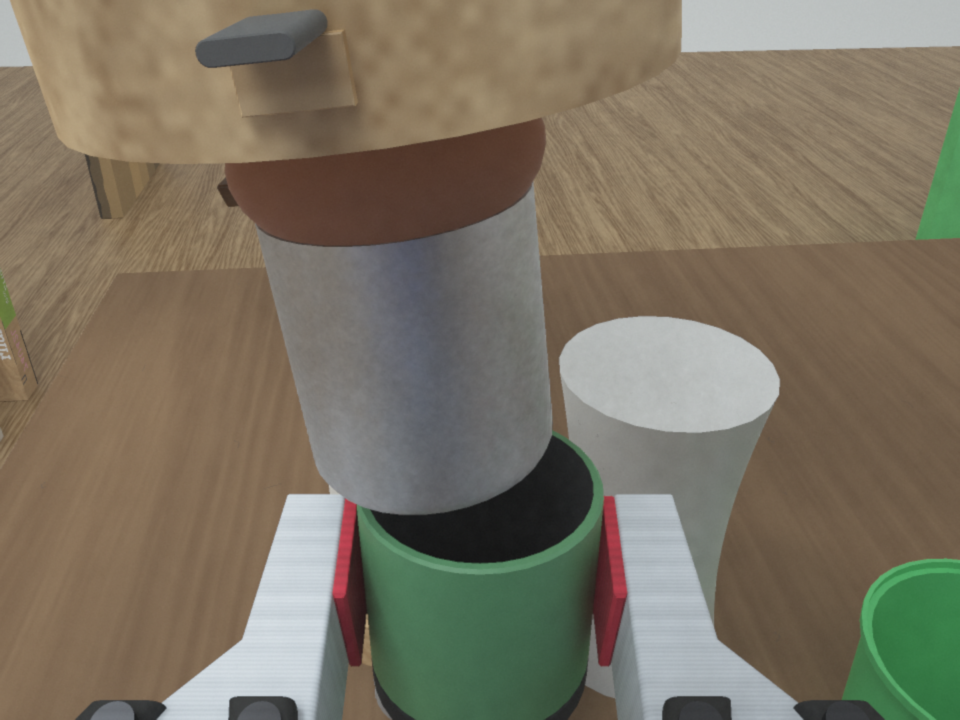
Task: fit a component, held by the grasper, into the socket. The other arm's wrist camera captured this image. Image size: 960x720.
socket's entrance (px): (479, 482)
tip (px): (434, 441)
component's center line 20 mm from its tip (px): (410, 292)
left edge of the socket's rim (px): (366, 484)
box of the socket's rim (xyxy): [366, 418, 593, 562]
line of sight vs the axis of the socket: 51°
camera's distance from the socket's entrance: 11.1 cm
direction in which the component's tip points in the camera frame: [0.11, 0.87, 0.49]
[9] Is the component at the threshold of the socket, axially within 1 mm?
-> no
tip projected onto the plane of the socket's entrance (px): (436, 494)
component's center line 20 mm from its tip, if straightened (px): (429, 293)
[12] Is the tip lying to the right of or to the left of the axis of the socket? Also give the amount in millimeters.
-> 6 mm left
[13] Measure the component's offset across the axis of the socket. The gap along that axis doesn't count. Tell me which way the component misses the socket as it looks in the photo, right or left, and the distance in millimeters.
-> Left, 6 millimeters
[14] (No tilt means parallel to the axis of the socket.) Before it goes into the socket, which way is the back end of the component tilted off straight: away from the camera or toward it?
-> The back end is tilted 2° away from the camera.
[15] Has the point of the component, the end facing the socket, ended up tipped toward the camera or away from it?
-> Toward the camera
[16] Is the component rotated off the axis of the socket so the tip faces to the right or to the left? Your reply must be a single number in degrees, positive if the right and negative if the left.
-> 6
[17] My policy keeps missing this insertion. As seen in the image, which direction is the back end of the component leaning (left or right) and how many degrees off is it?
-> Left, 6 degrees
